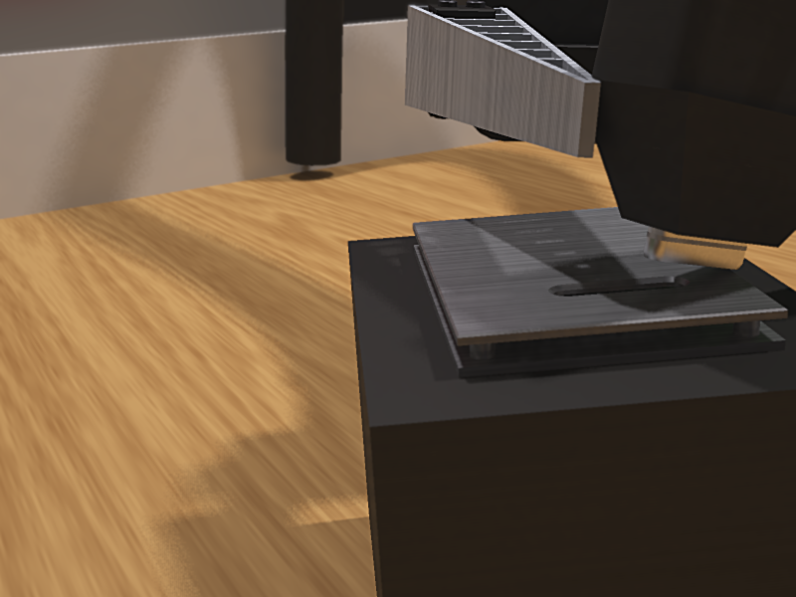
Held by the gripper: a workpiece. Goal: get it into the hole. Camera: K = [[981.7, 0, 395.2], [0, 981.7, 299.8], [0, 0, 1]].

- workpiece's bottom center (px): [692, 262]
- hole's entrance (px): [618, 286]
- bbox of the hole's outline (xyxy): [551, 276, 688, 295]
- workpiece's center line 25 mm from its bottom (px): [722, 145]
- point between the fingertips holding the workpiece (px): [744, 123]
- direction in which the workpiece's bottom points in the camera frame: [-0.18, 0.96, 0.21]
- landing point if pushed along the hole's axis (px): [691, 278]
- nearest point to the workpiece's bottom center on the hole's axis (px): [619, 270]
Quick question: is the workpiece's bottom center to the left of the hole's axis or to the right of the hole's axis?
right
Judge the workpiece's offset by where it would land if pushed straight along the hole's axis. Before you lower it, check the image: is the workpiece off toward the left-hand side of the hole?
No
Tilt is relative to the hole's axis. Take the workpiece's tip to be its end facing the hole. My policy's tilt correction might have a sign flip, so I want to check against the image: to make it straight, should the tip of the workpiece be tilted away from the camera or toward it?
The tip should be tilted away from the camera.
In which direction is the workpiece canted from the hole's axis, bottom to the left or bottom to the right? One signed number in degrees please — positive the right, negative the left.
-12
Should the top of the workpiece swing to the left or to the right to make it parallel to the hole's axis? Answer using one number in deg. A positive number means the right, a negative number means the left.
-12
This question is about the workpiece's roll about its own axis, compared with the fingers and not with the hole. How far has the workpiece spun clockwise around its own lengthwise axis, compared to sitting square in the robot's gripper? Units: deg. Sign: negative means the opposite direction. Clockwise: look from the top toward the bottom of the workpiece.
-24
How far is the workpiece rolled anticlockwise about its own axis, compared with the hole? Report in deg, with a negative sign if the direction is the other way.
24
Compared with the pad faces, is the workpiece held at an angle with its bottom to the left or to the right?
left
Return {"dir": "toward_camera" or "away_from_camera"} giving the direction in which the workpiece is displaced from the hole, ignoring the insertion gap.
{"dir": "away_from_camera"}
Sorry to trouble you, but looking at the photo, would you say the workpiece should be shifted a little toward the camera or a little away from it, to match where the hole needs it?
toward
